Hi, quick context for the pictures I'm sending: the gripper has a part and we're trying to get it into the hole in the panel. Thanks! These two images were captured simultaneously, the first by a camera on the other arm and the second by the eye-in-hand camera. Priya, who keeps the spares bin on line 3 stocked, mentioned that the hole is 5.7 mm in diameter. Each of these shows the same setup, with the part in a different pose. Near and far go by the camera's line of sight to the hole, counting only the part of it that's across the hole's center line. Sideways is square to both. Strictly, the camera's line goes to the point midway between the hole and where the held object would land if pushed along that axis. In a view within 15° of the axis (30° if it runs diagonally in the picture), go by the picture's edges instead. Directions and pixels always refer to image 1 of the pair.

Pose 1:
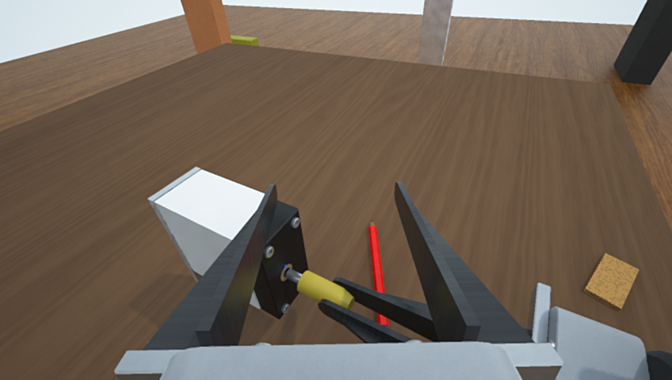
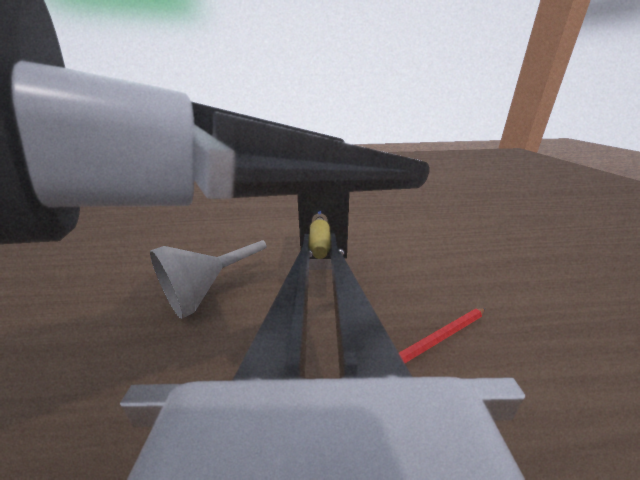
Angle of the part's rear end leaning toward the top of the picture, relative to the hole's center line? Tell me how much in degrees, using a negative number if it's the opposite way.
-0.4
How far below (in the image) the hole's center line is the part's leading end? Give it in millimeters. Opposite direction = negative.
0
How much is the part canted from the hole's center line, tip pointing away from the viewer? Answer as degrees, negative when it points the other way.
0.2
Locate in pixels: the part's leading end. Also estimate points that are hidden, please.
(287, 272)
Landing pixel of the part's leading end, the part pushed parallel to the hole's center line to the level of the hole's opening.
(286, 272)

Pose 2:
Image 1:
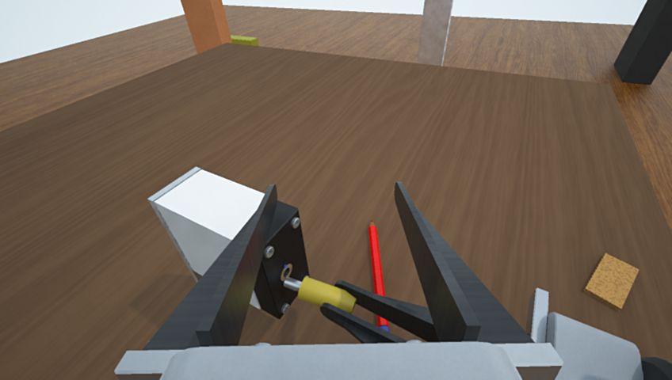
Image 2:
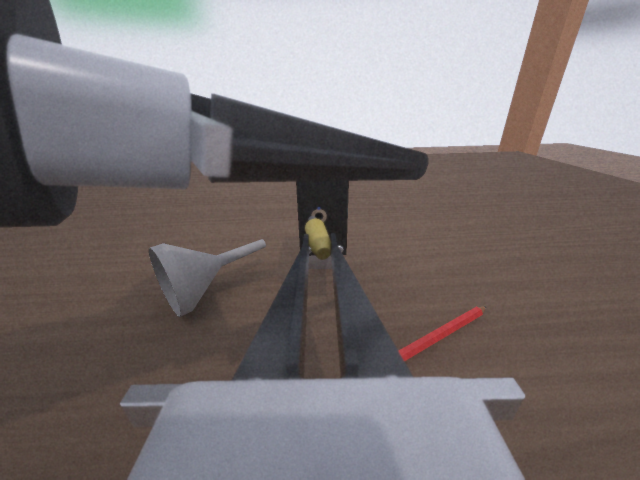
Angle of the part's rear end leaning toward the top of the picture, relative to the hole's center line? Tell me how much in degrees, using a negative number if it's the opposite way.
6.7
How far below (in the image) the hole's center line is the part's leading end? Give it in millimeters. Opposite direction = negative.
5
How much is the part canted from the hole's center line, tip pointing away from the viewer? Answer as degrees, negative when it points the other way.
-8.1
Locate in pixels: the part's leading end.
(284, 281)
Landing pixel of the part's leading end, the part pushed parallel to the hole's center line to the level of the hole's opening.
(281, 279)

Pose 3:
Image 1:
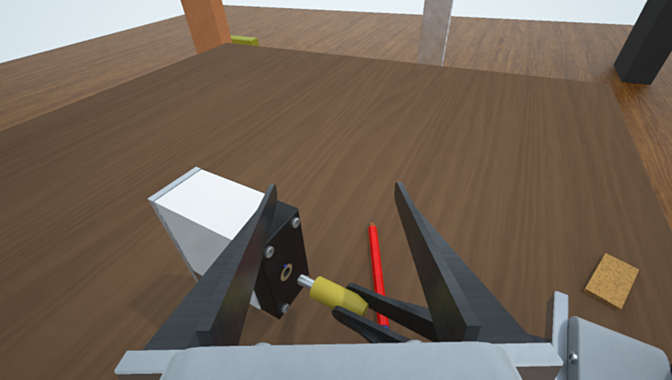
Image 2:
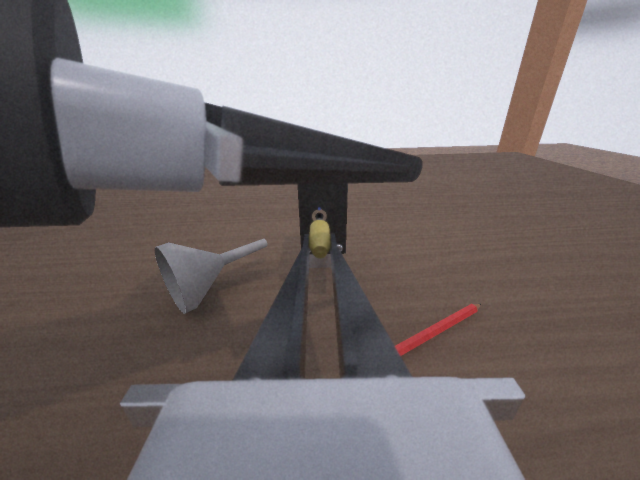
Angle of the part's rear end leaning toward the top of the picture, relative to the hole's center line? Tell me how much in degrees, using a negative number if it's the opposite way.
0.0
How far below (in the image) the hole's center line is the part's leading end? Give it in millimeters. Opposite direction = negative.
0
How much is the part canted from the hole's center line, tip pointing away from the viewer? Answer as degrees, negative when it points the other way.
0.0
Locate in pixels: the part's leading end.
(299, 278)
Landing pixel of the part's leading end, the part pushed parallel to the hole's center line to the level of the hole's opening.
(286, 272)

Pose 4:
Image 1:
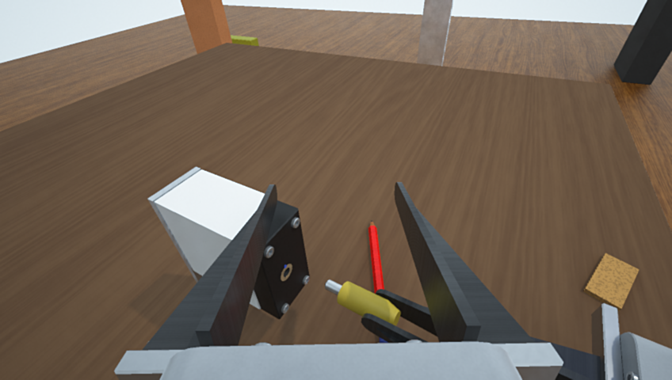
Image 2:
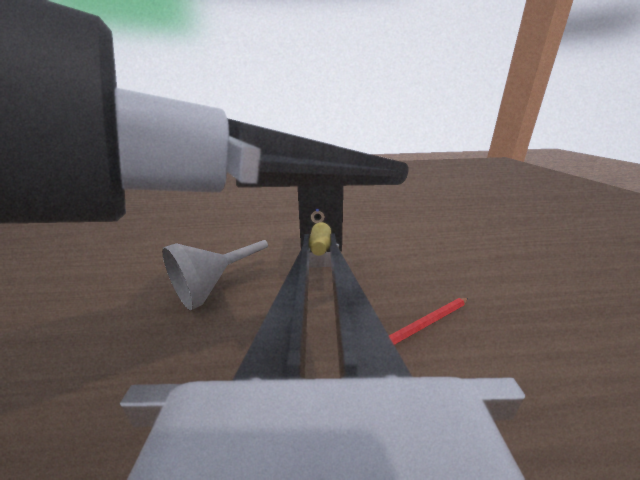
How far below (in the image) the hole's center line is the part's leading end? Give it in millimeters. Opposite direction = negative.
-4
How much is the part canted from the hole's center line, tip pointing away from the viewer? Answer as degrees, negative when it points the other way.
8.1
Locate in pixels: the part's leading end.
(326, 284)
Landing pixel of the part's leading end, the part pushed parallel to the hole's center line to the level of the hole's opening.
(288, 265)

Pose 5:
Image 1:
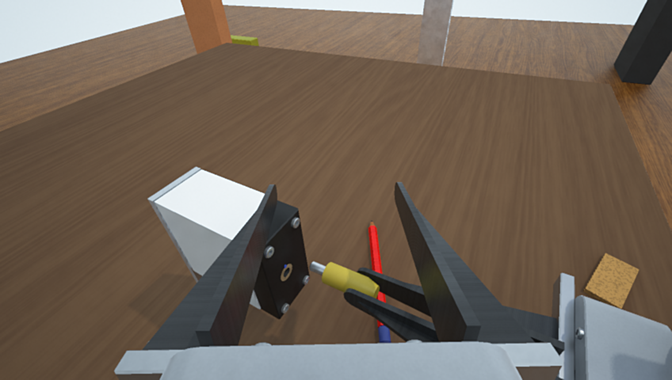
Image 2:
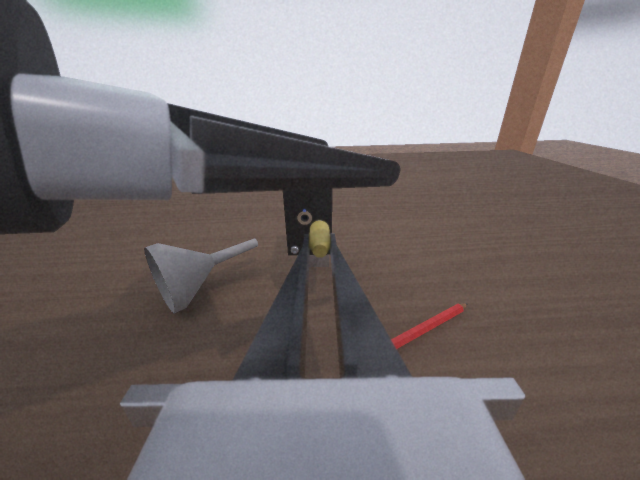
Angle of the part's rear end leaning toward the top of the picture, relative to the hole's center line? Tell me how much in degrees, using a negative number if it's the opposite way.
1.6
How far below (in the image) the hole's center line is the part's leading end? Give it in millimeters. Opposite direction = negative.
-9
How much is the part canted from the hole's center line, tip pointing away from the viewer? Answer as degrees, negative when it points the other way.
2.8
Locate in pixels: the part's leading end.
(311, 265)
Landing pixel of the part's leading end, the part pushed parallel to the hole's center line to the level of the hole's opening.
(296, 258)
